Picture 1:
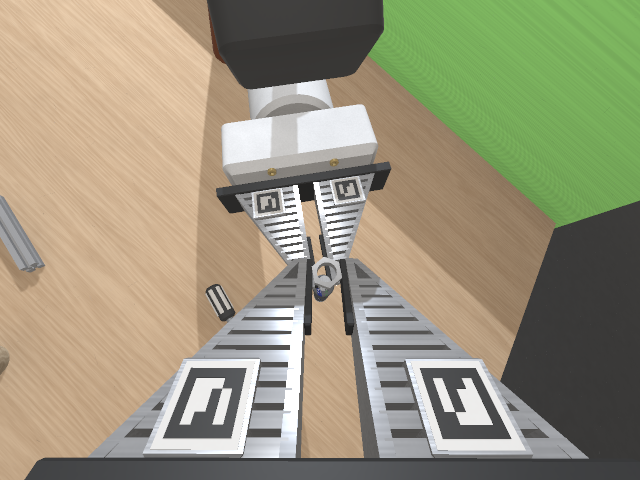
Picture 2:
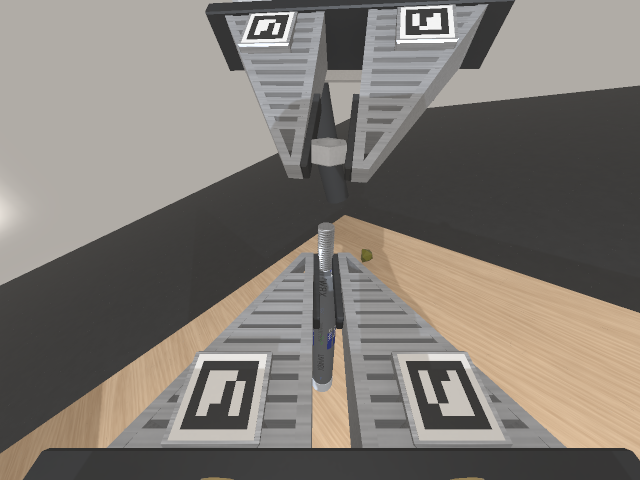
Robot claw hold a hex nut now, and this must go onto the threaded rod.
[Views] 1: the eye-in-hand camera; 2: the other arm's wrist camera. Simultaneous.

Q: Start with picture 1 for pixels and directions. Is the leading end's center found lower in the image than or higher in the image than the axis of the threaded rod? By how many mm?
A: 0.0 mm
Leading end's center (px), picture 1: (326,274)
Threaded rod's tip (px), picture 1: (324,281)
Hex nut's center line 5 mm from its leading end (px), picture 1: (326,272)
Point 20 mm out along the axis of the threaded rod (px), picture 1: (326,275)
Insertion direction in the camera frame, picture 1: [0.00, 0.26, 0.96]
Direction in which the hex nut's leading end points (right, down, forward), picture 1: [0.02, 0.30, 0.95]
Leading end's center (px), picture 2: (328,160)
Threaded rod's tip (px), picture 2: (326,226)
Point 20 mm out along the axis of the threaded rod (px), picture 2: (328,167)
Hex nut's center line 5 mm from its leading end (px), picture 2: (328,142)
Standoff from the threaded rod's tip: 21.9 mm
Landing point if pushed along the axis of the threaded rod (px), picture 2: (326,226)
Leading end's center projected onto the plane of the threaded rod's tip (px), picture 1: (324,281)
